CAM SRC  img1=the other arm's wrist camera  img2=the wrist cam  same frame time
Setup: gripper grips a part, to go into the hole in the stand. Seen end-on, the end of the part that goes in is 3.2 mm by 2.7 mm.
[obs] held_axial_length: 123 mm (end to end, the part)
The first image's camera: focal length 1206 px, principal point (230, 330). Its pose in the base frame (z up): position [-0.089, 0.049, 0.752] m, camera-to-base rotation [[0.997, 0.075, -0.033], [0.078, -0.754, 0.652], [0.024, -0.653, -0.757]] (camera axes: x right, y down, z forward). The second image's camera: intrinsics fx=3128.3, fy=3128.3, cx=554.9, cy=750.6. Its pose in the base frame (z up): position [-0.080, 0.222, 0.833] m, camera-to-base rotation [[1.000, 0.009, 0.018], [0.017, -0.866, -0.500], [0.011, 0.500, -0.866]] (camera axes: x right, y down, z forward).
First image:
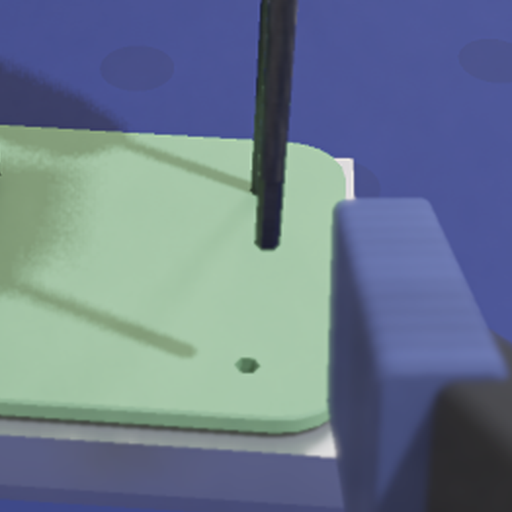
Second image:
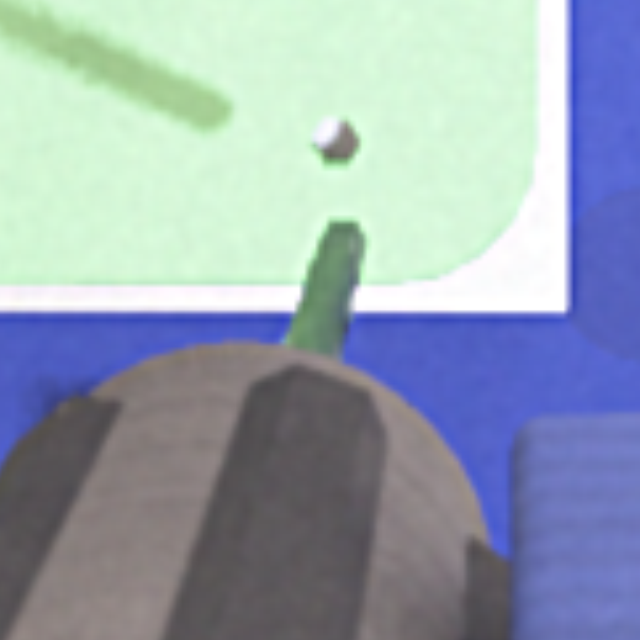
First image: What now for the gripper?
Shift the part 0.002 m to the left and 0.003 m further from the camera. Then guide it straight in.

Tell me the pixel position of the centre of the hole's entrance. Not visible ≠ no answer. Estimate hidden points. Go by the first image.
(247, 365)

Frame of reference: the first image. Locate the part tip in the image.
(267, 245)

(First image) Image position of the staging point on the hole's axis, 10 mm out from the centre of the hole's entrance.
(250, 306)

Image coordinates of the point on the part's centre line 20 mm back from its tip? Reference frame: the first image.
(276, 98)

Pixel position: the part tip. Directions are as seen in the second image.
(343, 239)

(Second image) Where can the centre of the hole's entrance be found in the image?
(335, 142)

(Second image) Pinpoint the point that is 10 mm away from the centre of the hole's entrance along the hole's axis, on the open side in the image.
(327, 166)

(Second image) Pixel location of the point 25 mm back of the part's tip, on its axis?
(319, 326)

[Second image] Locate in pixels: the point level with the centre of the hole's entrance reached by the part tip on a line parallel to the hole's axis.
(360, 180)

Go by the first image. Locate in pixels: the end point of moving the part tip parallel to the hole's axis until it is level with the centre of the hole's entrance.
(258, 378)
